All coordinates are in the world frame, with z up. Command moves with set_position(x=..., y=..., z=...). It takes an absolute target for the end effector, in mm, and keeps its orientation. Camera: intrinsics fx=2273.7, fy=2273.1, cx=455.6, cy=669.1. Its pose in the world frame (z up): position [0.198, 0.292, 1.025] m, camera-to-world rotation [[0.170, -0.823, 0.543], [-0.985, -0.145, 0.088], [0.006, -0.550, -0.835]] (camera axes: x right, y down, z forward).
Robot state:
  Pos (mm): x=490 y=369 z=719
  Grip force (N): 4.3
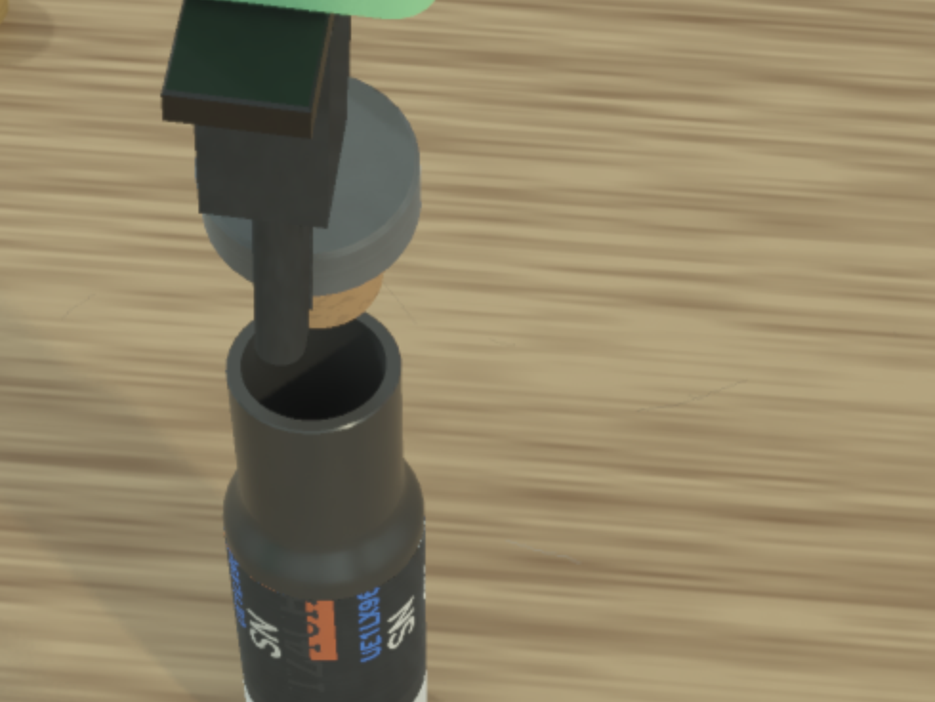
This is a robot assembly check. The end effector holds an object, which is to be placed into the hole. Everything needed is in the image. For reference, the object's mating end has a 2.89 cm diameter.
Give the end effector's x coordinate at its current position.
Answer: 490
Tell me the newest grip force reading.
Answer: 4.3 N
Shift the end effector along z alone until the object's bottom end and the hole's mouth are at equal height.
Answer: set_position(x=490, y=369, z=696)
